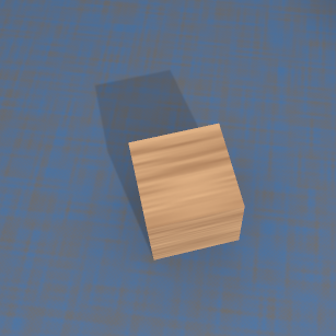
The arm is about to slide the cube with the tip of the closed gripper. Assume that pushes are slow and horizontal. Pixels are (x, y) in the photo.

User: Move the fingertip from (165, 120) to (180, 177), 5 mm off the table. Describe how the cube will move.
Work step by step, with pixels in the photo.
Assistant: In the photo, it goes mostly down.
The center of mass is at (185, 193). Projected to the push's height, it's at (186, 205).
The push's line passes through the center of mass.
Pushing down, through the center of mass, slides it with almost no turn.
Answer: It slides along with almost no turn.
